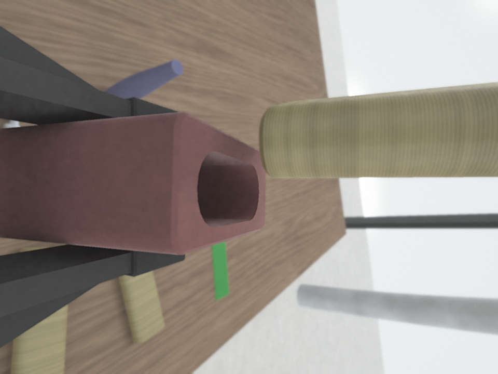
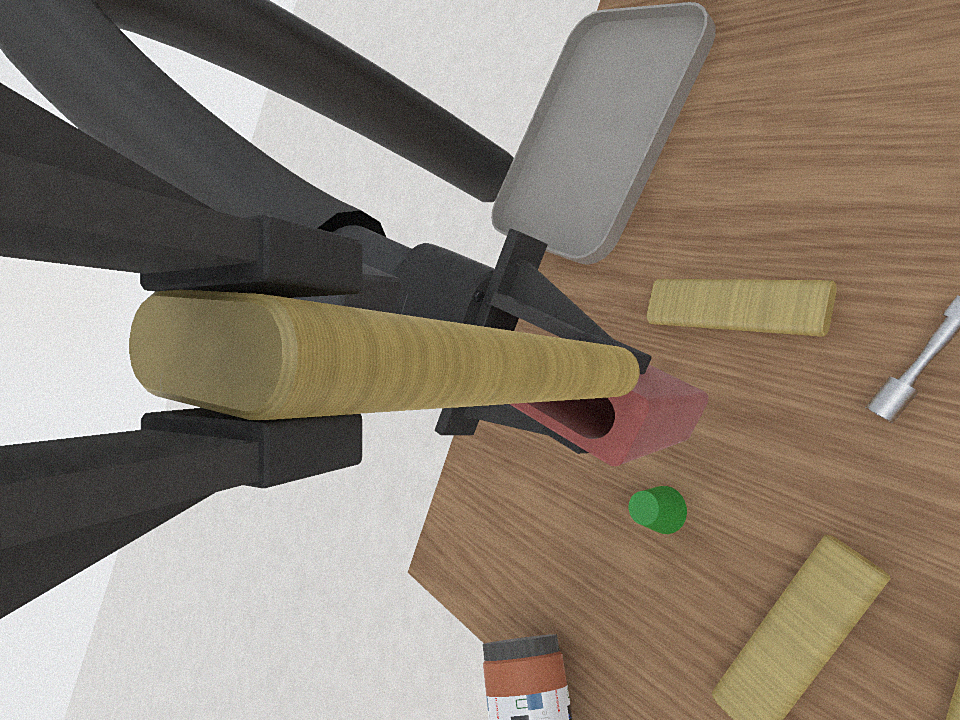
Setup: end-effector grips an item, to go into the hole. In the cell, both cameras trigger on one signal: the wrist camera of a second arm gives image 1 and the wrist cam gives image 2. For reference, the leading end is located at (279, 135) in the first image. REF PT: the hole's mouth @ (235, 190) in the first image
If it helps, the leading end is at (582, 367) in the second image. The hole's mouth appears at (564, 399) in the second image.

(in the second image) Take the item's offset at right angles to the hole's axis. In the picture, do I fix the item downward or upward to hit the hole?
Fix it downward in the picture.
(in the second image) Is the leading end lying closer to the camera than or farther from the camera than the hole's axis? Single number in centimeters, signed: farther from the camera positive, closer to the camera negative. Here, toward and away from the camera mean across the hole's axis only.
-1.1
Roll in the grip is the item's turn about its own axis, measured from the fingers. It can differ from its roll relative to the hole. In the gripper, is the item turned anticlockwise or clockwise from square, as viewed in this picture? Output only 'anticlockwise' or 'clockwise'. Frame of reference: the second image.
clockwise
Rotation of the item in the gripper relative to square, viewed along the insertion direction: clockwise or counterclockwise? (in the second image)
Clockwise
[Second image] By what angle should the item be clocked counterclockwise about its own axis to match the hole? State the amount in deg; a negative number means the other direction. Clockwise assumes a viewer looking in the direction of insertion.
-20
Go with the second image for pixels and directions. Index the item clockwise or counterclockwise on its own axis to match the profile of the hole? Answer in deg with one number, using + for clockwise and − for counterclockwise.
20
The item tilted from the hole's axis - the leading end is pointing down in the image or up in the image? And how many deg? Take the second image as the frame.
0°
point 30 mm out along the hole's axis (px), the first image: (363, 192)
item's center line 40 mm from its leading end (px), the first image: (464, 125)
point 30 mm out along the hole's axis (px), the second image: (523, 402)
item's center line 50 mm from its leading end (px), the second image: (503, 364)
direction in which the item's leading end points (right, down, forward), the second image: [0.55, 0.03, 0.84]
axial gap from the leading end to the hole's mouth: 1.0 cm
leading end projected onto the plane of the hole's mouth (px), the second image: (594, 368)
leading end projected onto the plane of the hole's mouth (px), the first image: (243, 137)
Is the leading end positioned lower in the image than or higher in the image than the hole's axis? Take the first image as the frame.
higher
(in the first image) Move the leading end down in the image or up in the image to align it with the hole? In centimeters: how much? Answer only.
down, 1.4 cm
